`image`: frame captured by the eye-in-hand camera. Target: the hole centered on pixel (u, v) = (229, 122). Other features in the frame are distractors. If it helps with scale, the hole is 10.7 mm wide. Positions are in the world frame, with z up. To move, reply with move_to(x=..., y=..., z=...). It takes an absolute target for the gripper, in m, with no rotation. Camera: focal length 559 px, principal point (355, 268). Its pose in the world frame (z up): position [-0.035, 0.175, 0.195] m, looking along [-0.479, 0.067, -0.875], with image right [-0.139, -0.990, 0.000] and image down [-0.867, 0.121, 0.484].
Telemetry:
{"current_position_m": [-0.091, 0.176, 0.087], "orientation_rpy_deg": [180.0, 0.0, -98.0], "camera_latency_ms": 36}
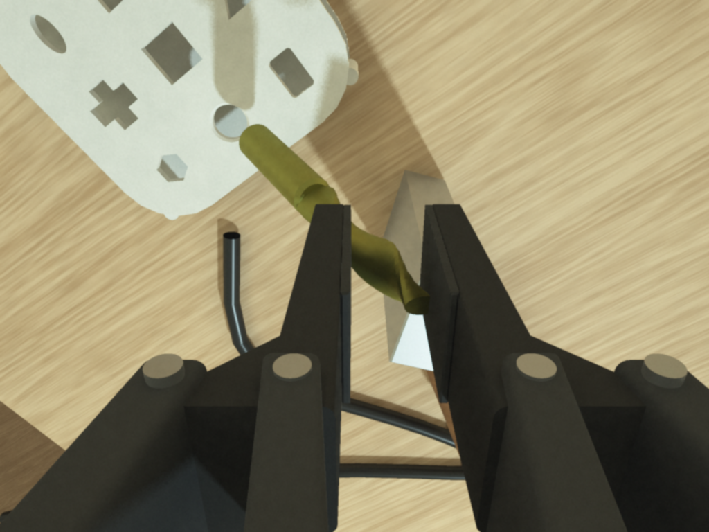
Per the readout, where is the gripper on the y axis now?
0.176
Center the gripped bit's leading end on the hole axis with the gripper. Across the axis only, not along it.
move_to(x=-0.088, y=0.185, z=0.087)
